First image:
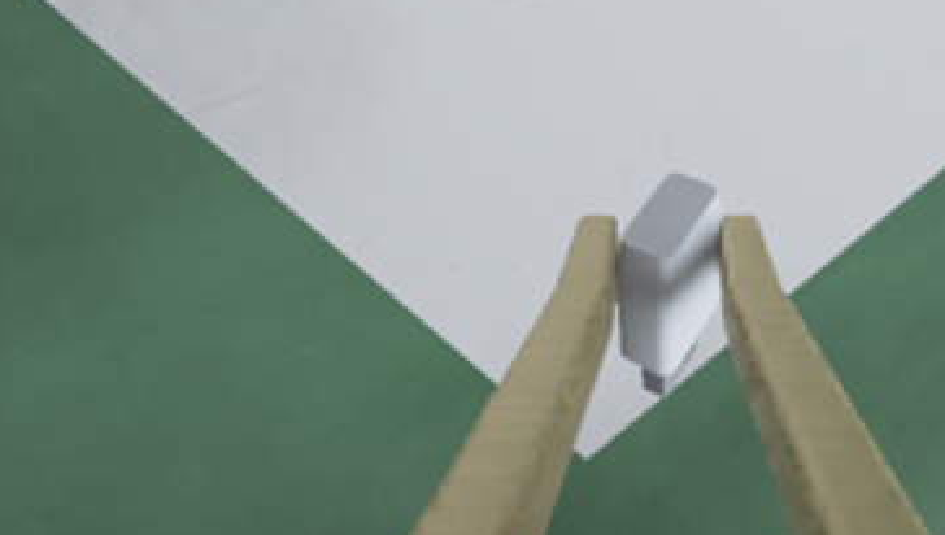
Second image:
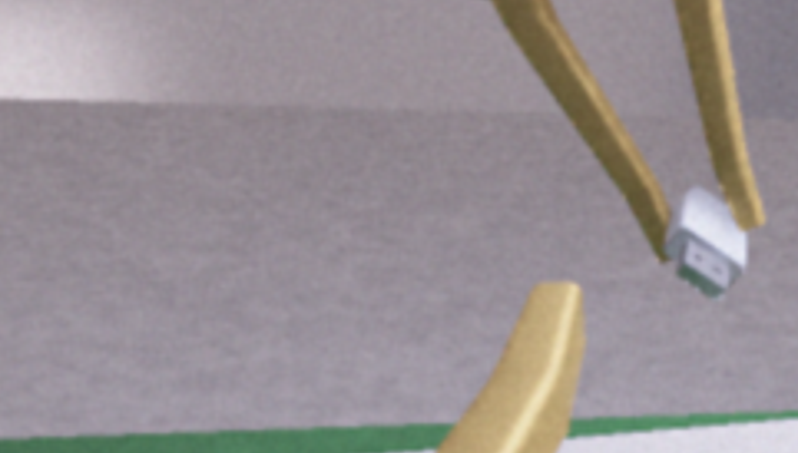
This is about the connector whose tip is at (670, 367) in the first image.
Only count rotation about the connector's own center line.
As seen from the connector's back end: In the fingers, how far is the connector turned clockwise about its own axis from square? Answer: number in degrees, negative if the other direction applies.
29

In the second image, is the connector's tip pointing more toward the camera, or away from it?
Toward

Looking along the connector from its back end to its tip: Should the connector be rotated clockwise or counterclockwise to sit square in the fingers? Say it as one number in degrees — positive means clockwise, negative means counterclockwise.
-29
